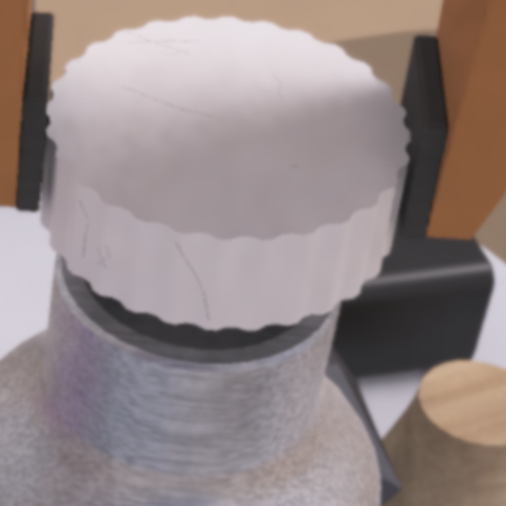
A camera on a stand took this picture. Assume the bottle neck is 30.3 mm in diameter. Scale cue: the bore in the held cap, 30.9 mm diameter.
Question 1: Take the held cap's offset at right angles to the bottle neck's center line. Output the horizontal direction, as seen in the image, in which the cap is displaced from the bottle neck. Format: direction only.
right
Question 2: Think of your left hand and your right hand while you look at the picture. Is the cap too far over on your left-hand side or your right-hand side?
It's too far over on the right-hand side.
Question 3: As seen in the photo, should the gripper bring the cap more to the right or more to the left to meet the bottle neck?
It should bring it more to the left.
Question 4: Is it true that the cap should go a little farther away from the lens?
No
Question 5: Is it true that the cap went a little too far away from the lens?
Yes
